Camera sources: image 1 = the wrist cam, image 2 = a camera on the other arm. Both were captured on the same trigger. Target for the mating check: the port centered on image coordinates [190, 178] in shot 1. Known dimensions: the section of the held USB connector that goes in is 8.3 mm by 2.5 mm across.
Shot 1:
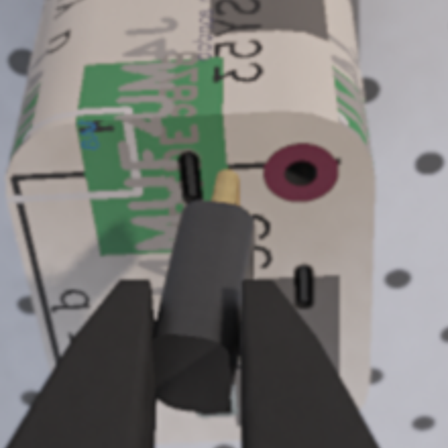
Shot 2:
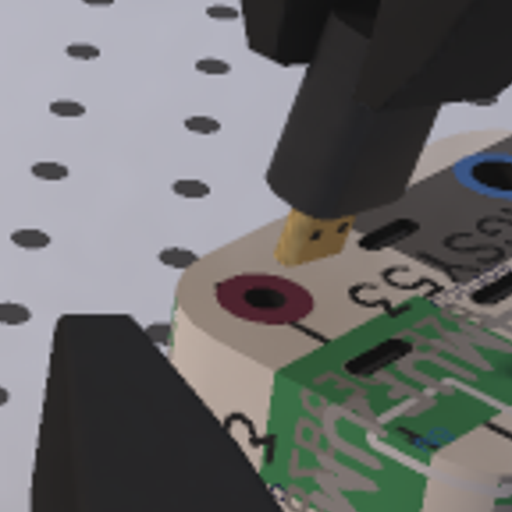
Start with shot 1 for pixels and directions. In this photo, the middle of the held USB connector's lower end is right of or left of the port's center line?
right
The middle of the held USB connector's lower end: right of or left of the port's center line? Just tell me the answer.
right
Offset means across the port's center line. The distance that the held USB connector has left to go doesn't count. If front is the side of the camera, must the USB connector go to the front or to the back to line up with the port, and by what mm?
To the back, 7 mm.
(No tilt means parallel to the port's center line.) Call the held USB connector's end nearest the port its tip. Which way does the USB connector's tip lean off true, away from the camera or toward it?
Toward
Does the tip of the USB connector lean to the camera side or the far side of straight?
It leans to the camera side, by 8°.
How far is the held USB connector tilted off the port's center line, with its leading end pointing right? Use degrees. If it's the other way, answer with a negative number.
+9
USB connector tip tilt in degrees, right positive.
9
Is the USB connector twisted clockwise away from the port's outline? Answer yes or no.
Yes
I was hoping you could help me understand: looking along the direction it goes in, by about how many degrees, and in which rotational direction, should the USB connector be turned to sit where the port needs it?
4° counterclockwise
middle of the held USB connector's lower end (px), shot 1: x=229, y=194
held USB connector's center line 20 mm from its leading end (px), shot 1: x=198, y=338
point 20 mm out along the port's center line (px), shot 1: x=186, y=292
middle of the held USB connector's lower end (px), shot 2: x=307, y=254
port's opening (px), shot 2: x=378, y=357
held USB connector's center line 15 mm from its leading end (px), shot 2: x=363, y=113
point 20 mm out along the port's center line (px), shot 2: x=411, y=168
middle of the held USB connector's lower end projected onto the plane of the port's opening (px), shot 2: x=291, y=358
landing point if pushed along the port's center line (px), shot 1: x=229, y=134
